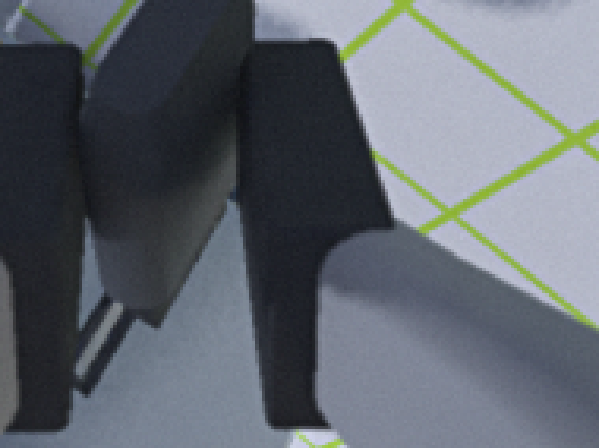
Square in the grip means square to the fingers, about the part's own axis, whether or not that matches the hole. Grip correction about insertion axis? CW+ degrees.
-31°

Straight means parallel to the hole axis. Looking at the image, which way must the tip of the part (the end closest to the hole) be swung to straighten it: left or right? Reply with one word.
left

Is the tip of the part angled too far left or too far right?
Too far right
